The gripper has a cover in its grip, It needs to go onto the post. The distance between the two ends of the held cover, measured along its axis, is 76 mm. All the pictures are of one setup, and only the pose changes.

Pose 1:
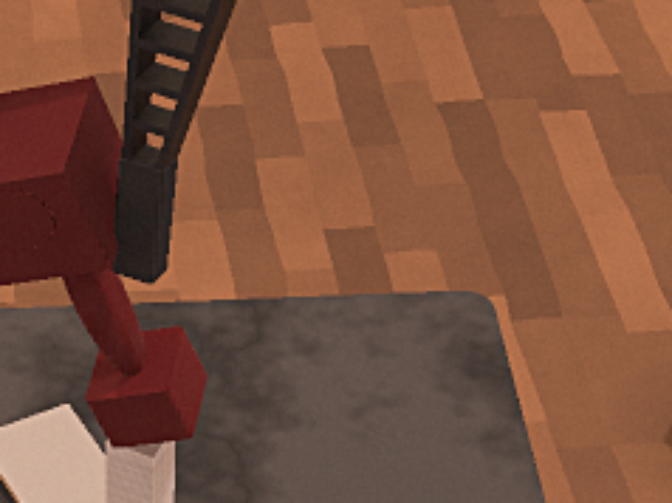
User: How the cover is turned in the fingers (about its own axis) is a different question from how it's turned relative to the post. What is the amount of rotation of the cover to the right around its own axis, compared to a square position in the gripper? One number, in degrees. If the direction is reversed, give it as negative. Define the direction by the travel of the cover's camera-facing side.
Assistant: +16

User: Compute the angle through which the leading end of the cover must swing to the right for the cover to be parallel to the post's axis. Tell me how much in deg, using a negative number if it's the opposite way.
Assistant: -22
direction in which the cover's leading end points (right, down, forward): [0.34, 0.74, 0.58]

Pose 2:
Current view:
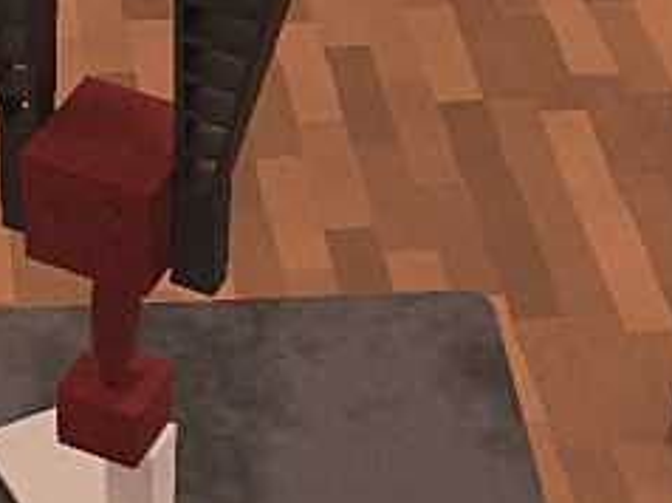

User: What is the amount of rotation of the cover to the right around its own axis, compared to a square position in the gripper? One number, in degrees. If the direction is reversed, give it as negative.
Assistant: 0

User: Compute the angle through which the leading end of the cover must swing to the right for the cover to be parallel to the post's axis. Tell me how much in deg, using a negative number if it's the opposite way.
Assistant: 0
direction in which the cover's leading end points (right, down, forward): [-0.04, 0.79, 0.62]

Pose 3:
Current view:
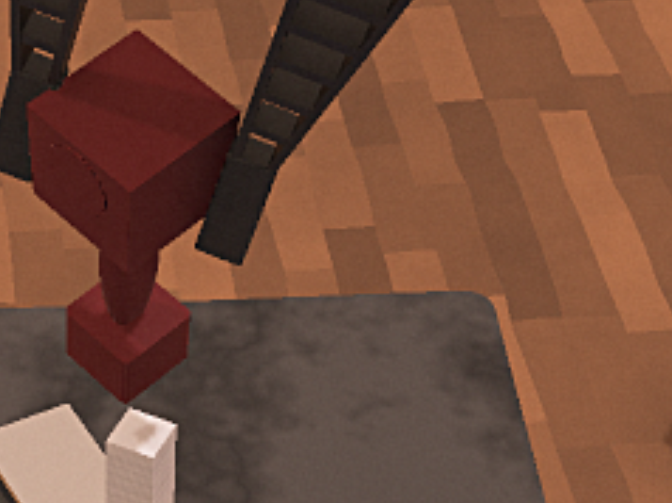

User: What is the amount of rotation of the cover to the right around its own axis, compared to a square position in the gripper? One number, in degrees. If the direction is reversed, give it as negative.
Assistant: -27

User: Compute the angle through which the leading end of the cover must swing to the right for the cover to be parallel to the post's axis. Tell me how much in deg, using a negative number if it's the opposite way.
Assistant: +1
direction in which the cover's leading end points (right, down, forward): [-0.05, 0.64, 0.77]

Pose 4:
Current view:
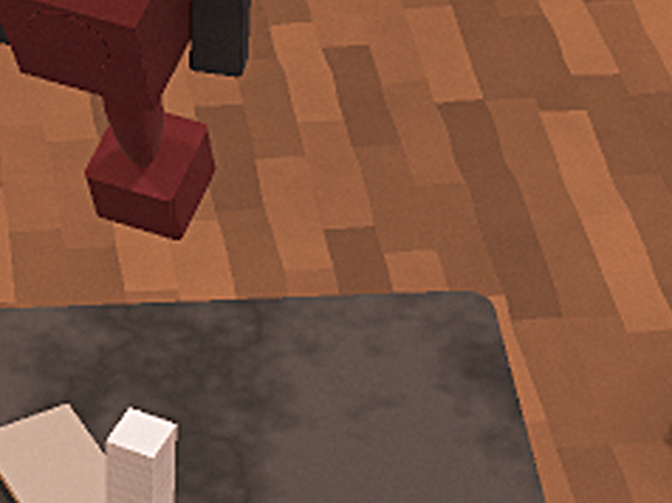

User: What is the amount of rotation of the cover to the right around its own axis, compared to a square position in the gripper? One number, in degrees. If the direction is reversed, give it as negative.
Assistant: -12

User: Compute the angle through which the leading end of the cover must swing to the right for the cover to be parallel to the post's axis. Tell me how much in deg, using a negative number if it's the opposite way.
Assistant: -8
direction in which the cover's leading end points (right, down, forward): [0.10, 0.56, 0.82]

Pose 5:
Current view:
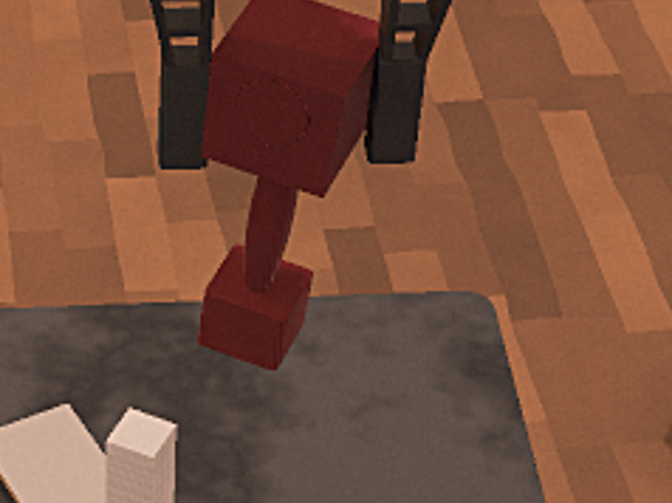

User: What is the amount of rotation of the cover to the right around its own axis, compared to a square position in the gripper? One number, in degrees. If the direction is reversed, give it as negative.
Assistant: -28

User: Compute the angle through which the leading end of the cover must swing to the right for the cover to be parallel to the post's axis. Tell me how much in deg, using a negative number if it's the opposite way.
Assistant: +5
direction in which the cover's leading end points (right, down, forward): [-0.13, 0.79, 0.60]

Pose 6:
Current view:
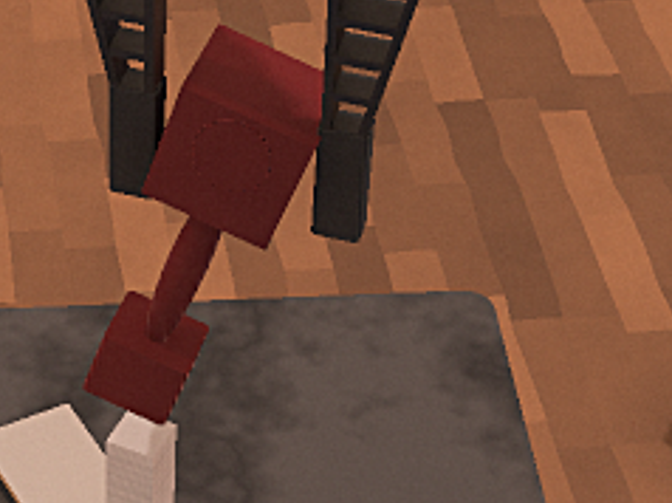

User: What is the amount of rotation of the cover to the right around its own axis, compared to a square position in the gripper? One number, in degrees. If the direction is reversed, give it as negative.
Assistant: +1

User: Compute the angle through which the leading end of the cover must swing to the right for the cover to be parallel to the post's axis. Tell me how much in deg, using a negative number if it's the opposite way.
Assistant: +18
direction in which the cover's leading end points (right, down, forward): [-0.35, 0.78, 0.52]

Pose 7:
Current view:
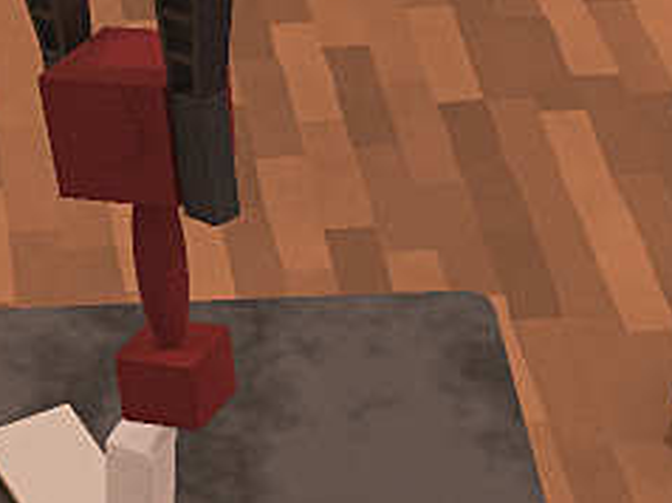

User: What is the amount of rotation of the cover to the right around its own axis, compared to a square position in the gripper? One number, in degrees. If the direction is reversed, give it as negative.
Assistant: +23

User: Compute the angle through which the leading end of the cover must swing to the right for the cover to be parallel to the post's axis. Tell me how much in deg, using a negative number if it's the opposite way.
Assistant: -8
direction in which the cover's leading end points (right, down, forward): [0.11, 0.92, 0.38]

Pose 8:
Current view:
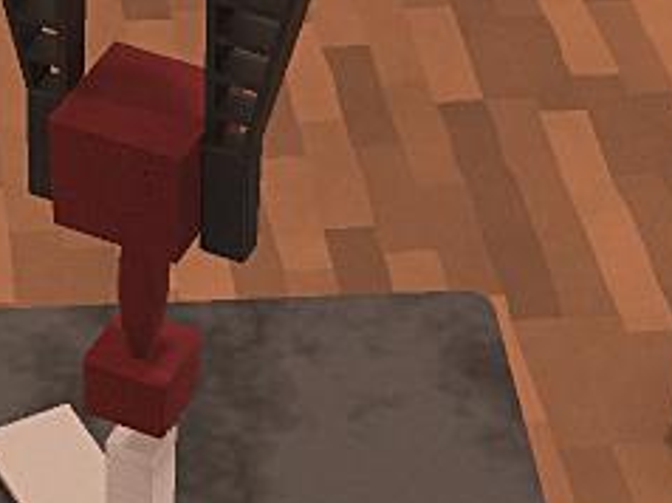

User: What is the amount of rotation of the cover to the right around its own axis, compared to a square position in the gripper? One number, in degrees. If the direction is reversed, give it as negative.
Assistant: 0

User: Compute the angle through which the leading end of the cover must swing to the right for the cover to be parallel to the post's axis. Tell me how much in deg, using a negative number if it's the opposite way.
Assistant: 0
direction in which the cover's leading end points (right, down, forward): [-0.04, 0.79, 0.62]
